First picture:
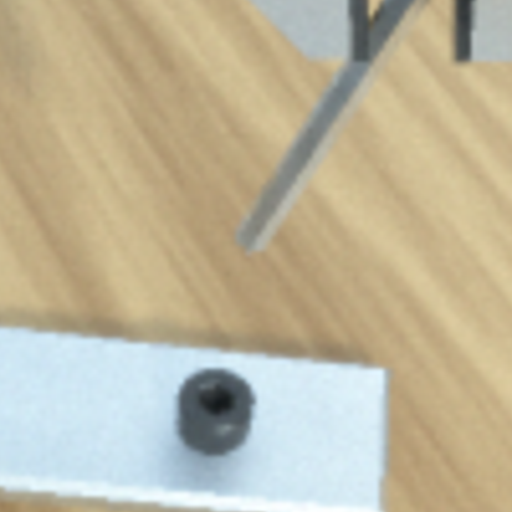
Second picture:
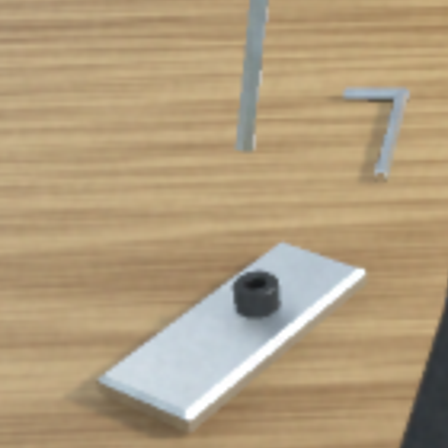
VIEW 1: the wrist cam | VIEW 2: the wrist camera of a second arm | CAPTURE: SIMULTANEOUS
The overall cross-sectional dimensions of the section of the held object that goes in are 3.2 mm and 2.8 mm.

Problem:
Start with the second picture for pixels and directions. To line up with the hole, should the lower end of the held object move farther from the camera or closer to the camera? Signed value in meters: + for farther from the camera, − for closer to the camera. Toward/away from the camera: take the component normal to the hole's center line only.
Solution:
-0.0007
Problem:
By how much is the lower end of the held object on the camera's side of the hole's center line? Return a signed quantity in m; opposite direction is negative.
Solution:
-0.0007
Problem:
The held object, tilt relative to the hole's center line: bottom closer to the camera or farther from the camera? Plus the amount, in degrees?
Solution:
closer, 12 degrees
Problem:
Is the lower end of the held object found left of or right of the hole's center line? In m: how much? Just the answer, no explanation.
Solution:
right, 0.0007 m
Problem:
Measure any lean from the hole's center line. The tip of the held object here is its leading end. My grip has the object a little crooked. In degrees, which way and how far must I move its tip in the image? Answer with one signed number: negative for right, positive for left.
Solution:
-12°
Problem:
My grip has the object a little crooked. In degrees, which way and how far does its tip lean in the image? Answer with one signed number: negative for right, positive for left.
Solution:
12°
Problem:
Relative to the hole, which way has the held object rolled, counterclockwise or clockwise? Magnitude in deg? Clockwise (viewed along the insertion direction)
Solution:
Hard to tell from this view: somewhere between 37 degrees clockwise and 5 degrees counterclockwise. A closer look or another angle would help.
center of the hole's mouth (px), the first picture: (216, 397)
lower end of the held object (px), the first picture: (249, 240)
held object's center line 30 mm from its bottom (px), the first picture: (390, 24)
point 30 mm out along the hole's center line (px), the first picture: (241, 211)
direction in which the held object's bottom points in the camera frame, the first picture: [-0.44, 0.59, 0.68]
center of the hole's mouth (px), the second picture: (255, 282)
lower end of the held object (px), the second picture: (244, 150)
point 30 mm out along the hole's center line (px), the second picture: (237, 132)
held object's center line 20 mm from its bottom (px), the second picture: (255, 32)
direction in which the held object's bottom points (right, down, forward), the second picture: [-0.15, 0.95, 0.26]
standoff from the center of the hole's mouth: 0.0261 m
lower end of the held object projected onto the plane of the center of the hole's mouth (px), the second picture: (259, 279)
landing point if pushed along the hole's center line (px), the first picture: (226, 399)
